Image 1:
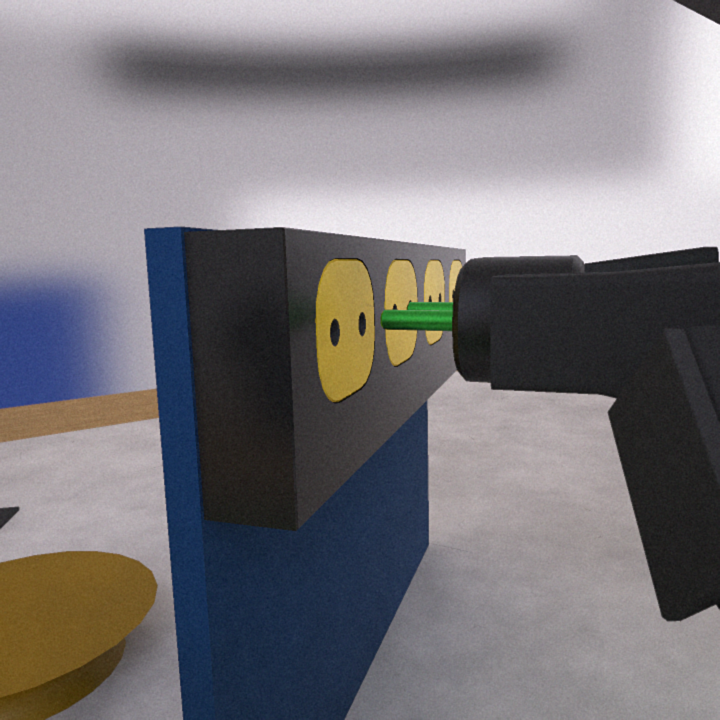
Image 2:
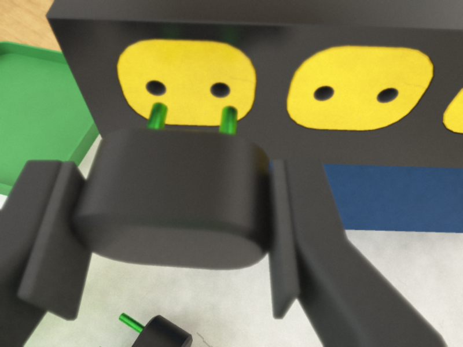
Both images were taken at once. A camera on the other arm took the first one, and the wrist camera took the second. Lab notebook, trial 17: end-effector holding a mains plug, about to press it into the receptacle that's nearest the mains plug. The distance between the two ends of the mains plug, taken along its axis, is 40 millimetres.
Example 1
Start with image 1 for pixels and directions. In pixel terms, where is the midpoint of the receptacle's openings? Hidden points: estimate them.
[349, 328]

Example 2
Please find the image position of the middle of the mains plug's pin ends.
[396, 314]

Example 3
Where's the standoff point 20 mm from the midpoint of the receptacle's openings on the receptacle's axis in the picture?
[433, 328]

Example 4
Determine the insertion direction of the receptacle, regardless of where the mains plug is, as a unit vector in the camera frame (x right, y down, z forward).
[-0.95, -0.02, 0.32]

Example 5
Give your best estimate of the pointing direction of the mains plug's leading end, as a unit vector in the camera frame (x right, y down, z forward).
[-0.93, -0.04, 0.36]

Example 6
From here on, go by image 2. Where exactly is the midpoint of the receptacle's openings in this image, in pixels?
[188, 89]

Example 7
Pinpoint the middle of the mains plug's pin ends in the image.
[195, 108]

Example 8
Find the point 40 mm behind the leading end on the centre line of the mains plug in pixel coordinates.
[170, 249]

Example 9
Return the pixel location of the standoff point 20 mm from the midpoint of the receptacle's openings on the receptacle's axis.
[181, 141]

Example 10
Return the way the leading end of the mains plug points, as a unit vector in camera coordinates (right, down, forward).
[0.07, -0.84, 0.54]

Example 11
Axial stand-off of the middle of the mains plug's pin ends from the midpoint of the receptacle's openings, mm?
10.6 mm

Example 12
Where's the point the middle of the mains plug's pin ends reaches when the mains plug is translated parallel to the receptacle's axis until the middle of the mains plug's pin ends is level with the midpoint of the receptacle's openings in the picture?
[197, 82]

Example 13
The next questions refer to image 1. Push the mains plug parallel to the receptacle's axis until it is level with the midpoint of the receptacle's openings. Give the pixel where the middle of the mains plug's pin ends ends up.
[353, 315]

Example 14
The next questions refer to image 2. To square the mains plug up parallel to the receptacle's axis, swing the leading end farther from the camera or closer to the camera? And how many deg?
Farther, 1 degree

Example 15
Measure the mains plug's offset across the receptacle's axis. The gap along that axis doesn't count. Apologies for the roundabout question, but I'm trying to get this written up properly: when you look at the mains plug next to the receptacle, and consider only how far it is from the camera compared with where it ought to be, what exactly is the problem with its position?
It's too close to the camera

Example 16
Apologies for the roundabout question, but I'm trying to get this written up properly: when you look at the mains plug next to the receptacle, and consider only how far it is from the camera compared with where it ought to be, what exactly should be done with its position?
Move it farther from the camera

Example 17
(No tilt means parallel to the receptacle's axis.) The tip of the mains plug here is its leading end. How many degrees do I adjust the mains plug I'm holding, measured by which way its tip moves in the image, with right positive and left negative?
-3°

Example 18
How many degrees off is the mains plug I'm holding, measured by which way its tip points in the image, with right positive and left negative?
3°

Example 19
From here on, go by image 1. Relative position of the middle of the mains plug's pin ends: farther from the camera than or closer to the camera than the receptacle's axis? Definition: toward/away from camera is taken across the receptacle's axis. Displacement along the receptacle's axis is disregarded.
Farther
